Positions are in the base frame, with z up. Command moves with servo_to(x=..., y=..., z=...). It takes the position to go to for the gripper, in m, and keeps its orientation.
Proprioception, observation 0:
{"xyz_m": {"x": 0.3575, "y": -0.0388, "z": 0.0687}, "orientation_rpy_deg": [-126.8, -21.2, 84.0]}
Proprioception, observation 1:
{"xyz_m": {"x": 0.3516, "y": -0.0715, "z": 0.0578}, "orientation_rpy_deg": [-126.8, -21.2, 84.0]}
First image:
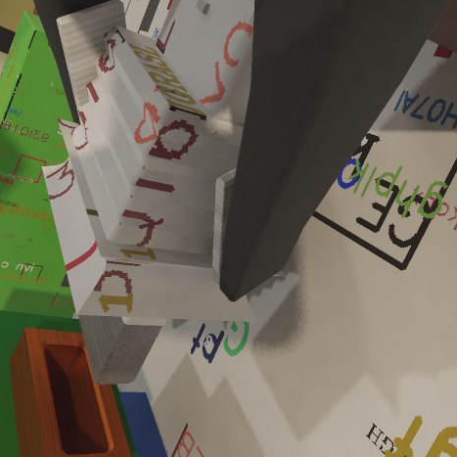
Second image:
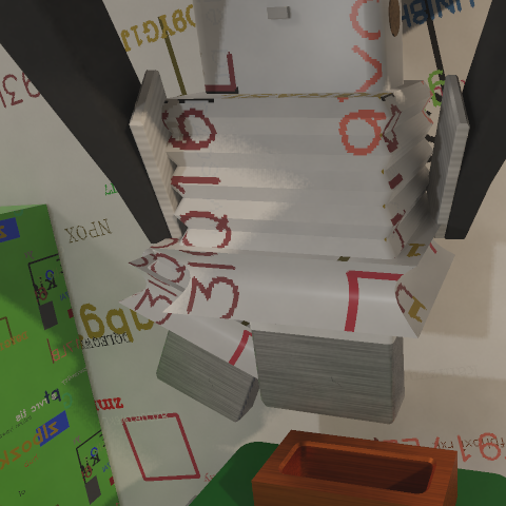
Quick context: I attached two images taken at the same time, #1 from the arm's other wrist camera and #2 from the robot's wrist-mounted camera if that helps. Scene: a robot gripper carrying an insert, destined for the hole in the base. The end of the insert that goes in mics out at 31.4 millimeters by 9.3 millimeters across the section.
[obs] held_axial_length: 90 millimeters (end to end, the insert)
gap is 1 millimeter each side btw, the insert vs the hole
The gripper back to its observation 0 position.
servo_to(x=0.3575, y=-0.0388, z=0.0687)
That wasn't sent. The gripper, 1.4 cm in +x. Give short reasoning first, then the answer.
Now at {"x": 0.3516, "y": -0.0715, "z": 0.0578}
Move by {"x": 0.0140, "y": 0.0000, "z": 0.0000}
x: 0.3516 + 0.0140 = 0.3656
y: -0.0715 + 0.0000 = -0.0715
z: 0.0578 + 0.0000 = 0.0578
=> servo_to(x=0.3656, y=-0.0715, z=0.0578)
